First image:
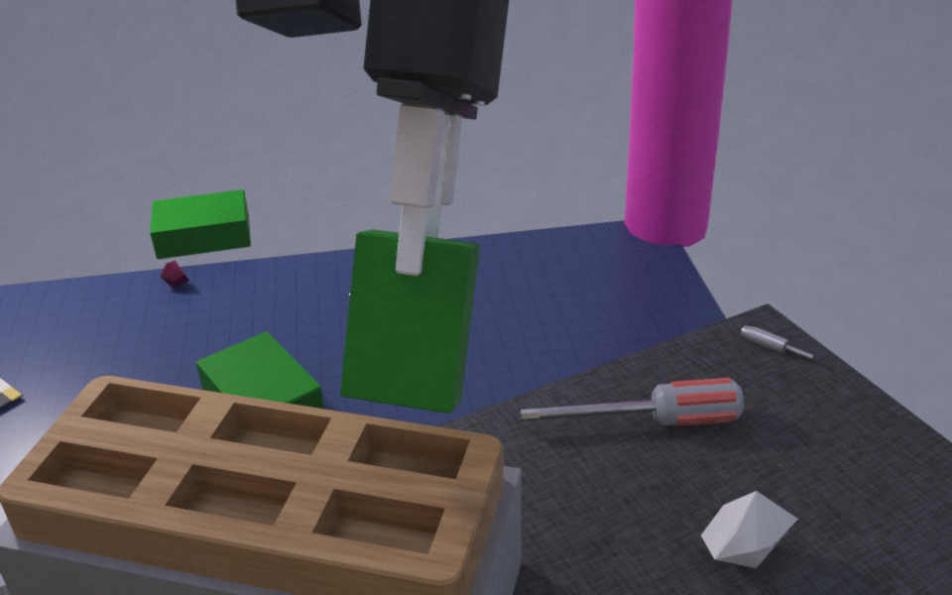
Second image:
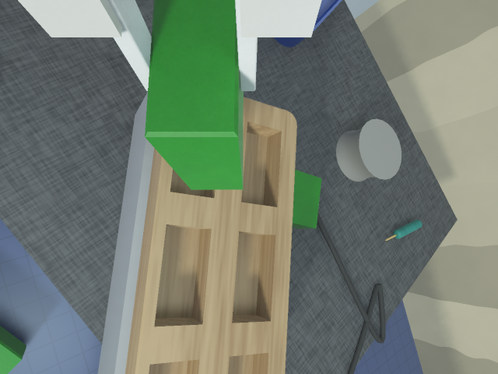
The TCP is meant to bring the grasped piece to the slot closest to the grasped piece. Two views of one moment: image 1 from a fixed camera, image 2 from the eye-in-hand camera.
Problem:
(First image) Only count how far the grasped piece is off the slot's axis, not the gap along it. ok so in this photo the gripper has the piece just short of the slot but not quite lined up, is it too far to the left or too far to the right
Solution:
too far to the left

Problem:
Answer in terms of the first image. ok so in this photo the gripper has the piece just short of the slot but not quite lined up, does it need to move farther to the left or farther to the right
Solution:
farther to the right

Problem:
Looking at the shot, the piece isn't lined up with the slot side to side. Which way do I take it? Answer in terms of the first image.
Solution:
Right

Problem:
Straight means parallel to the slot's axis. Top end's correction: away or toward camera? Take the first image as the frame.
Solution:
toward

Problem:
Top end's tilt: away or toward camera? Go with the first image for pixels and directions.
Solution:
away

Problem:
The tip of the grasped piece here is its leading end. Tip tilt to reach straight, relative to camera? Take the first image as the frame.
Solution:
27° away from the camera.

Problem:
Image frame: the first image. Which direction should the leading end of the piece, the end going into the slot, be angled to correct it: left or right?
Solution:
right

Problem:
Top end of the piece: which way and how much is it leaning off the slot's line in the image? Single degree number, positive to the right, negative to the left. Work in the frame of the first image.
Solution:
11°
